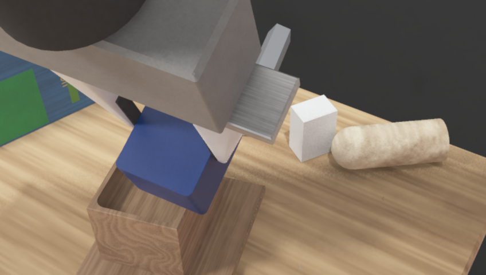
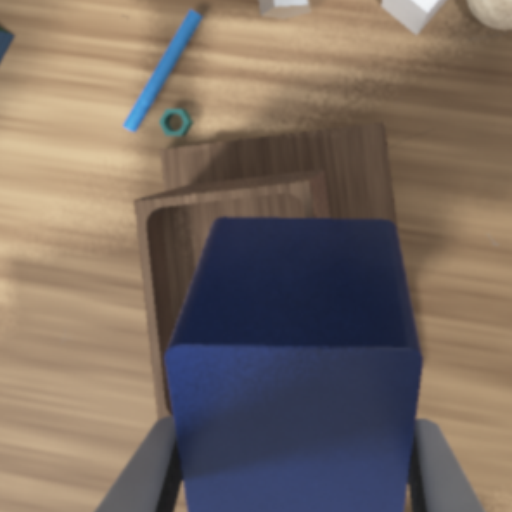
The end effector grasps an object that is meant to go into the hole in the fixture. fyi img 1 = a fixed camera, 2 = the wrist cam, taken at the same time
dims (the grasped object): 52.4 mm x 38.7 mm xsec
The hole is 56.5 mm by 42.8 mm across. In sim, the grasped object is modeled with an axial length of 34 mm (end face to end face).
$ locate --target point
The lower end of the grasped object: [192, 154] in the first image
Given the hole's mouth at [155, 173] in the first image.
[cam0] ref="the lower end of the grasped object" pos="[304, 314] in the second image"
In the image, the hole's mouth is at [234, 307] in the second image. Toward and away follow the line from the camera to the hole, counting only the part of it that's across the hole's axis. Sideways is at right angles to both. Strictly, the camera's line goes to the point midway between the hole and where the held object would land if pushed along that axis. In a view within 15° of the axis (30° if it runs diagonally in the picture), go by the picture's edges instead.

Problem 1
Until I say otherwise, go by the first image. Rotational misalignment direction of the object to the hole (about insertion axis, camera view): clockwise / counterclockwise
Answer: clockwise
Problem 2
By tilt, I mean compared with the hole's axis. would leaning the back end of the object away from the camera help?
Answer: yes
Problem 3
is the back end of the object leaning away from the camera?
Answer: no
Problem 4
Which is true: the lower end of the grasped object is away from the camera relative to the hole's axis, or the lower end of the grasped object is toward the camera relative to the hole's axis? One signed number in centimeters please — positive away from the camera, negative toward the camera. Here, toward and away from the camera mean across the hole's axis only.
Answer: -0.78
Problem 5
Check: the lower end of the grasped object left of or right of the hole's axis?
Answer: Right
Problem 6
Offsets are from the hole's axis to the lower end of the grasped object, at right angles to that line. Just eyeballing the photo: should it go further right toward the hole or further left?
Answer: It should go further left.
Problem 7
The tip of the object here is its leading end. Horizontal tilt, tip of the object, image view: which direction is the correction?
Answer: Left
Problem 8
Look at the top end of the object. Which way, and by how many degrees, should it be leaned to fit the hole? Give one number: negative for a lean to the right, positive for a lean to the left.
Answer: -10.8°
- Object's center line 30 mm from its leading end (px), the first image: [178, 132]
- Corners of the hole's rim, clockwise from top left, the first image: [139, 129], [212, 144], [173, 224], [93, 205]
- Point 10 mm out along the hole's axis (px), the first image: [153, 160]
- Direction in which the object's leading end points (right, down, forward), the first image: [0.14, 0.35, 0.93]
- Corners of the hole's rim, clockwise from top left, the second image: [143, 209], [301, 191], [327, 408], [167, 421]
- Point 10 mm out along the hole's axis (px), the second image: [223, 320]
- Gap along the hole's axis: 1.84 cm
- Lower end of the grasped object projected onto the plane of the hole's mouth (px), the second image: [312, 290]
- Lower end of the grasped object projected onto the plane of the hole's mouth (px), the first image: [195, 178]
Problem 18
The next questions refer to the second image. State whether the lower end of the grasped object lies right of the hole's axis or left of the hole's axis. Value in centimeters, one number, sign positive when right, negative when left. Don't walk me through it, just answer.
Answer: 1.57
